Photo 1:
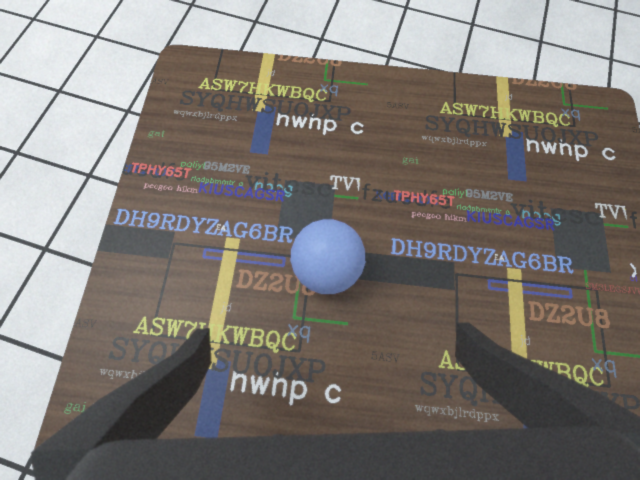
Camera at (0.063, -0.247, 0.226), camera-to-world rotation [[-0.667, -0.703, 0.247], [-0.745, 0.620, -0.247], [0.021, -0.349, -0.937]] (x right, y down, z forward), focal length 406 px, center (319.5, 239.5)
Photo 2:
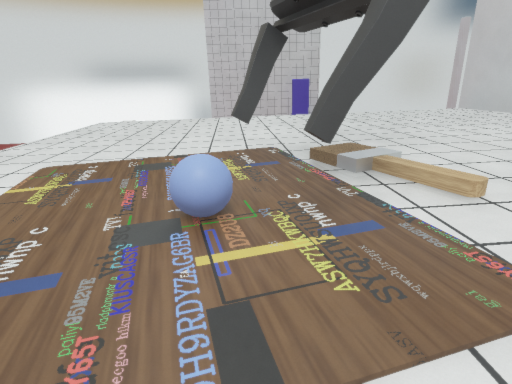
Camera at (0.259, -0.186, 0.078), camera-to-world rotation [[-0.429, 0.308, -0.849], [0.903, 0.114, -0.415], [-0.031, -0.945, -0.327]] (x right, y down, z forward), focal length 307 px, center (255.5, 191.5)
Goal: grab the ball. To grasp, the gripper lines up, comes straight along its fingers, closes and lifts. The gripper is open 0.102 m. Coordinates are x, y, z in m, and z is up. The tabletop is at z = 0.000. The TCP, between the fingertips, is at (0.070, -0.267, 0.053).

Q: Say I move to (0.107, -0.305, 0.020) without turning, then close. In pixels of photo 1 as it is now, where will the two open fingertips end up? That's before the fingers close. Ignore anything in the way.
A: (241, 251) and (430, 248)

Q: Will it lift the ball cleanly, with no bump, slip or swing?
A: Yes
